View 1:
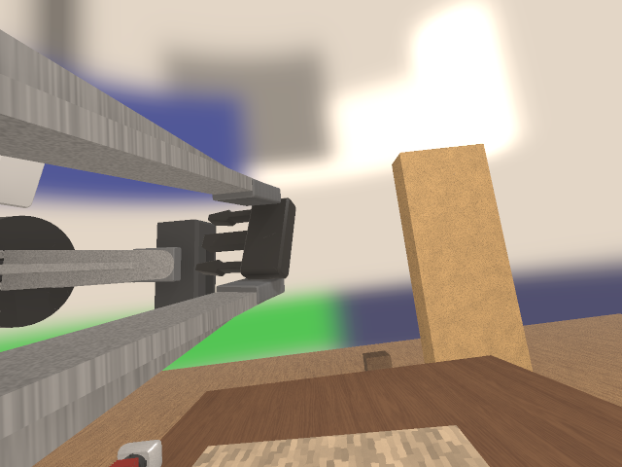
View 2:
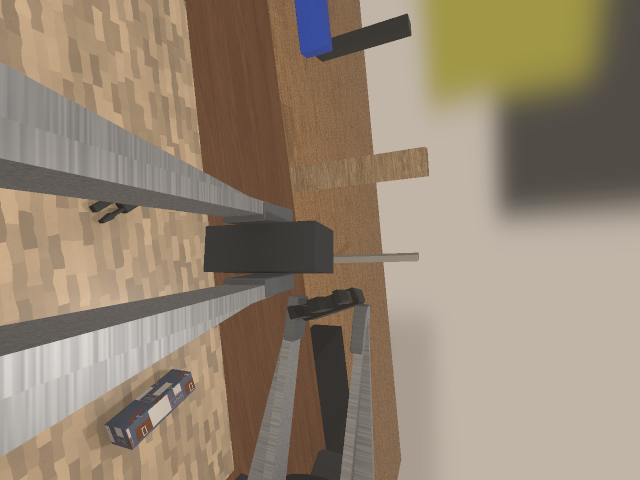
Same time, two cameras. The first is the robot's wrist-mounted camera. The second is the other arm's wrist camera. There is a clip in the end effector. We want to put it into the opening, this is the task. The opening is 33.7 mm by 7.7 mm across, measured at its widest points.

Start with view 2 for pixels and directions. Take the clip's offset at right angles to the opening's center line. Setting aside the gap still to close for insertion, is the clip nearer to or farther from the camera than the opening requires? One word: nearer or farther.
nearer
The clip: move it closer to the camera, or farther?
Farther
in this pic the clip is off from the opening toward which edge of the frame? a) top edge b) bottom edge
b
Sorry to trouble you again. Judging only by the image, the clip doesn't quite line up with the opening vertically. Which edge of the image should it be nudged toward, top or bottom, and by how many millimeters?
Top, 27.2 mm
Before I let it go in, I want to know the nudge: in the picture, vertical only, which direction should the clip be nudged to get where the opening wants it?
Up
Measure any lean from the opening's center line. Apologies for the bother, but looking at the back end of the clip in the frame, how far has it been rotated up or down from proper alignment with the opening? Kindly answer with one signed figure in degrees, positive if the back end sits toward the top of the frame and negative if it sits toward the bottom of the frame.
-3°
